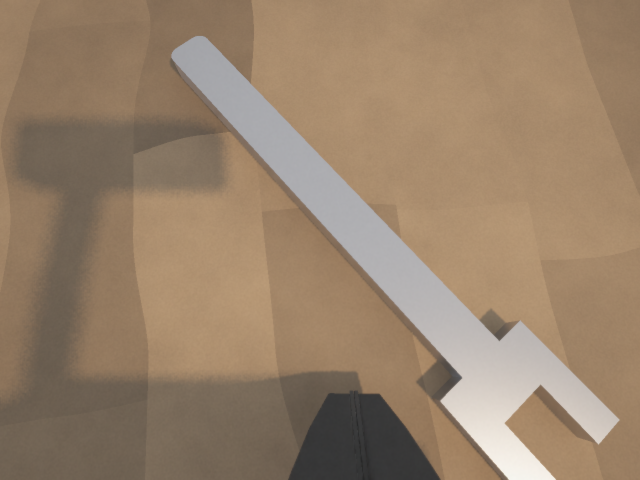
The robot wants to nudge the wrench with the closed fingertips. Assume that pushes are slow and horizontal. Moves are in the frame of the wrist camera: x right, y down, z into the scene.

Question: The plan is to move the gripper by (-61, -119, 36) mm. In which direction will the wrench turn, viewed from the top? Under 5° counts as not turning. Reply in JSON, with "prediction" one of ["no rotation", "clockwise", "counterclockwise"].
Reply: {"prediction": "no rotation"}
